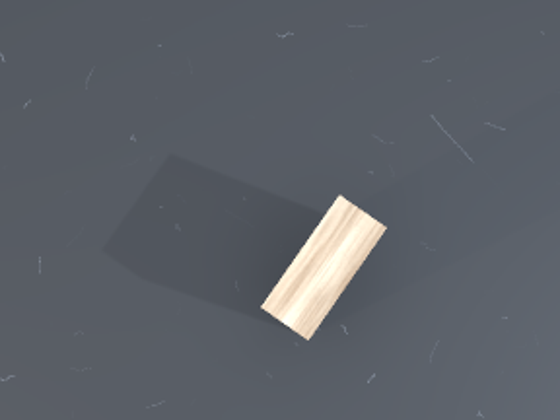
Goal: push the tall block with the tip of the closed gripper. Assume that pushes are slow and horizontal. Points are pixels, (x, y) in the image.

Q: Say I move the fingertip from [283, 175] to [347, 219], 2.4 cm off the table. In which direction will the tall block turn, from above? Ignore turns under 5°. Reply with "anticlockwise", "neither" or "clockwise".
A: clockwise
